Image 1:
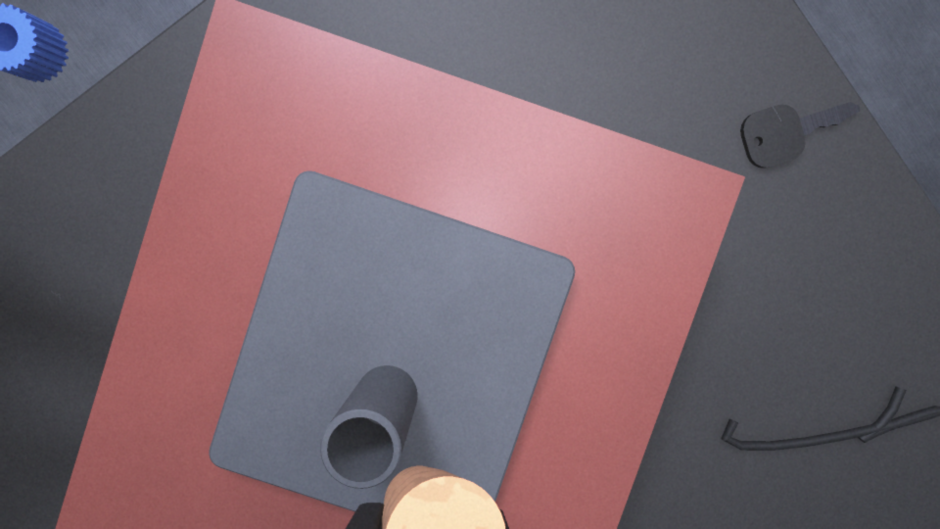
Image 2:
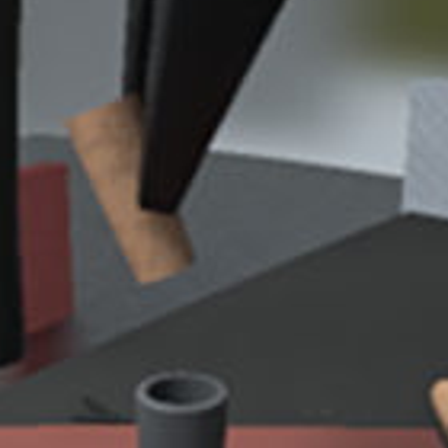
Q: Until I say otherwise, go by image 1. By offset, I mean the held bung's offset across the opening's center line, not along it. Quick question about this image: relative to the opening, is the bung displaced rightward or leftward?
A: It's displaced rightward.
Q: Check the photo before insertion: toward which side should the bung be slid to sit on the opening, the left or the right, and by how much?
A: The left, 15.4 mm
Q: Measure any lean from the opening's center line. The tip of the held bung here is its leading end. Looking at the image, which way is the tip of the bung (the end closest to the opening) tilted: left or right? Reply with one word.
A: left
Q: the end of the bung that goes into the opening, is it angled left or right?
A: left
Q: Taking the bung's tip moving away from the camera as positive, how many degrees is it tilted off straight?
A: 21.5°
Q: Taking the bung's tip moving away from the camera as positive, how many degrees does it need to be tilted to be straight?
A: -21.5°
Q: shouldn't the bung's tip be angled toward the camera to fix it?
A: yes
